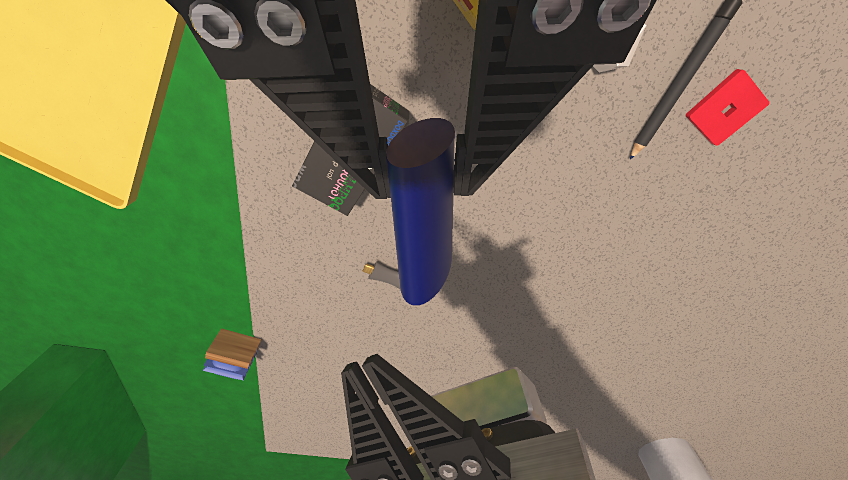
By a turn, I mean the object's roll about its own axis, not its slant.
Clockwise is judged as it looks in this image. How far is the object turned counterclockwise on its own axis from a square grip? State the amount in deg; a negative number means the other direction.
-14
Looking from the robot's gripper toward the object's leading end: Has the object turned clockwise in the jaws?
Yes
